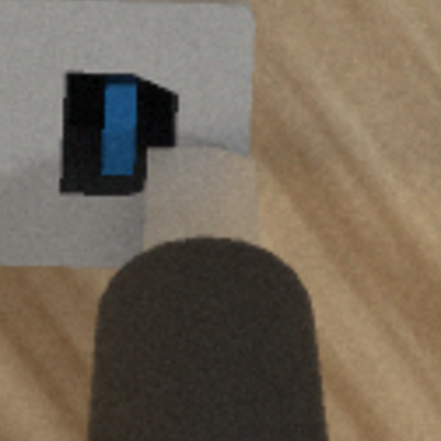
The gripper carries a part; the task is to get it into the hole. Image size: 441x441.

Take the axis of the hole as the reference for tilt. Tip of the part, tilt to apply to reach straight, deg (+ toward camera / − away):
-13°

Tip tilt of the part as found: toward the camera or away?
As found, the tip is tilted 13° toward the camera.

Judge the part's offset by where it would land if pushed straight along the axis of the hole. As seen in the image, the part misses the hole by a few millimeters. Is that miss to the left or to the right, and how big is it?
To the right, 5.7 mm

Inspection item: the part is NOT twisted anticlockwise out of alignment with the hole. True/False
False

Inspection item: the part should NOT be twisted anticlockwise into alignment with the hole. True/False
True

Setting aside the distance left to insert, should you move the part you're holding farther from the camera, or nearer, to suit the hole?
Nearer

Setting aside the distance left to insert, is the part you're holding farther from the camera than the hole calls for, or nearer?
Farther

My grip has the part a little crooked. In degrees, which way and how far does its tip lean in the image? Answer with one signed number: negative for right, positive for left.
-2°
